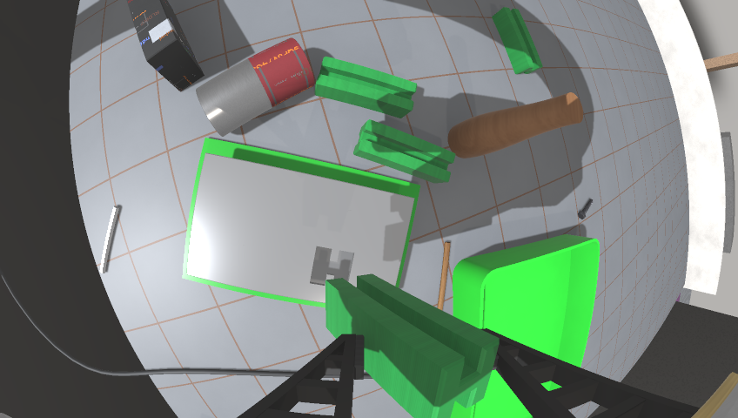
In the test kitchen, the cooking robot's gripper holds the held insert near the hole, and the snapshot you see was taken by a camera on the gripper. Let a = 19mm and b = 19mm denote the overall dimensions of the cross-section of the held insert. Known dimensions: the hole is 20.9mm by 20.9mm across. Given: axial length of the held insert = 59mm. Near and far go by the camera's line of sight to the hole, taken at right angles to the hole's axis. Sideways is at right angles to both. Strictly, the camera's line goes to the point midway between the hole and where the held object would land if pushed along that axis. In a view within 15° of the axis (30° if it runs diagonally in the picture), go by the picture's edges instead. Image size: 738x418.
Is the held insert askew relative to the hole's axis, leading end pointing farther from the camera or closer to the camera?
Closer
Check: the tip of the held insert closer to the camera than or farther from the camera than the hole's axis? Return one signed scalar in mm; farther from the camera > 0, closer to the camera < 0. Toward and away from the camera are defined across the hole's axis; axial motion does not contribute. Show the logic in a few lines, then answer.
Leading end at [348, 299], hole at [332, 268]
Gap along the axis ≈ 47.7 mm
Pushed straight in, it lands at [333, 268]
Its miss has a component of 1.0 px farther from the camera
Scale that way ≈ 1.79 px/mm
Offset = 1.0 / 1.79 = 0.6 mm
Answer: 0.6
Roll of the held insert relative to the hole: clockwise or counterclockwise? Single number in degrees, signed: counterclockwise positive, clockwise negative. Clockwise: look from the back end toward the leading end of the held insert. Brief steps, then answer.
Across its leading end, its midline runs from [347, 319] to [348, 278]
Matched to the hole, that would run from [344, 320] to [352, 278]
So it's rolled about 11° counterclockwise
Answer: 11
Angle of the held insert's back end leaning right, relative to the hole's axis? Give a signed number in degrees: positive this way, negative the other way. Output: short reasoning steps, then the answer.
Leading end at [348, 299]
50 mm back along its center line: [440, 369]
If it were straight, that would be at [386, 376]
The difference has a component of 54.6 px right
At about 4.34 px/mm, that's 54.6 / 4.34 = 12.6 mm
Its back end leans asin(12.6 / 50) = 15° that way, so its leading end points left
Answer: 15
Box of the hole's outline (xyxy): [309, 246, 354, 288]
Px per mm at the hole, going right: 1.8
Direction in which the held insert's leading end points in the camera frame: [-0.50, -0.09, 0.86]
